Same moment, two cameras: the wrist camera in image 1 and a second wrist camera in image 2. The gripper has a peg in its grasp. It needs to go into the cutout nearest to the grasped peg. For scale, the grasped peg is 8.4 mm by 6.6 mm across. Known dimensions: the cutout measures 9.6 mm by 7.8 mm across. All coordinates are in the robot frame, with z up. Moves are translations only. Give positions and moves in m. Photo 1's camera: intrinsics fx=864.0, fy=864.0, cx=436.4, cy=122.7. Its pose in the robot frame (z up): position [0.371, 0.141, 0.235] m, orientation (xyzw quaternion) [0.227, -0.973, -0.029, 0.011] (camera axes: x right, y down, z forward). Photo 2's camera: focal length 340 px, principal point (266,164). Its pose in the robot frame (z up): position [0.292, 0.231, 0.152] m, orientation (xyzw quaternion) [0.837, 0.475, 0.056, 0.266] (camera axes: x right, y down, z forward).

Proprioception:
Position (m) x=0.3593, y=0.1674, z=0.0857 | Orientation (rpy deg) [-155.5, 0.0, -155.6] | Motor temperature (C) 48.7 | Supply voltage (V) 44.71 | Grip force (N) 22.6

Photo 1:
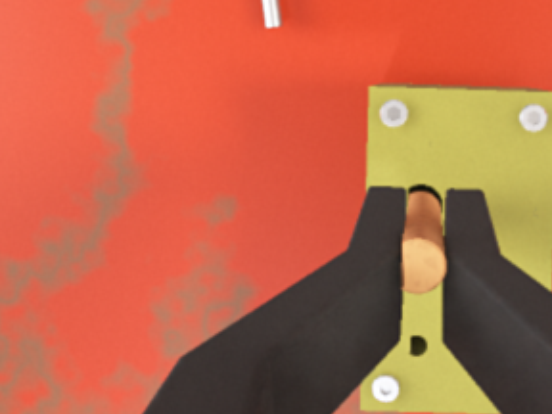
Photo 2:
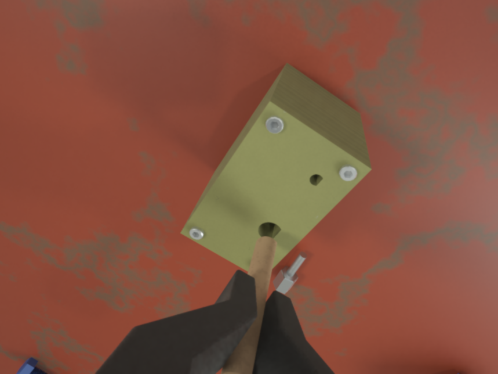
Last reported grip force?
22.6 N
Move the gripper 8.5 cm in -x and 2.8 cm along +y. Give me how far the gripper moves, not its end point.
x=-0.0850, y=0.0280, z=0.0000
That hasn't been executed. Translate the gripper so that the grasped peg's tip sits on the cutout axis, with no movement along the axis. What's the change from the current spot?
x=0.0000, y=0.0000, z=0.0000
